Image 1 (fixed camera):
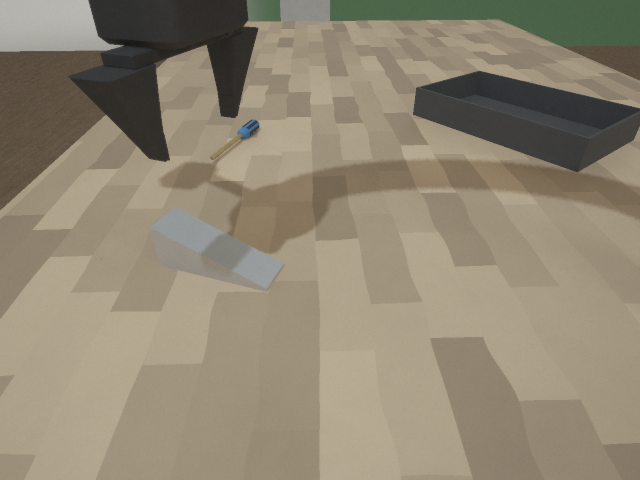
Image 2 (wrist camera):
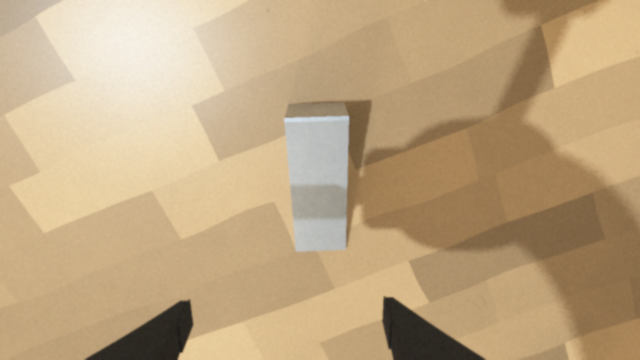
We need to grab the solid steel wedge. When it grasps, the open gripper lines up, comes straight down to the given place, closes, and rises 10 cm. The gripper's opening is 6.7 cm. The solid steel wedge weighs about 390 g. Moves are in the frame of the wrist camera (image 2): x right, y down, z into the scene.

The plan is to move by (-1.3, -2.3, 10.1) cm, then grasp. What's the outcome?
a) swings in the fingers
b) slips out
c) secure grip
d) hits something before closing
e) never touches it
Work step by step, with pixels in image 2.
Open fingertips: (220, 219) and (335, 217)
Their height above the table: 0.5 cm
Way in: a finger hits the solid steel wedge at (336, 215).
Answer: d

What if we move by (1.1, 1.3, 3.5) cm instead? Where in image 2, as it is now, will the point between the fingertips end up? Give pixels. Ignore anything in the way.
(320, 316)

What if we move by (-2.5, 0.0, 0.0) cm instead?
(217, 310)

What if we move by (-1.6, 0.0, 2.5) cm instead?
(253, 292)

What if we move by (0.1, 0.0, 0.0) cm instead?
(291, 310)

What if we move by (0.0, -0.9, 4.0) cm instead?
(294, 263)

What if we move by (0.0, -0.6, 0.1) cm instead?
(287, 292)

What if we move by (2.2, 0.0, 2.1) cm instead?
(347, 294)
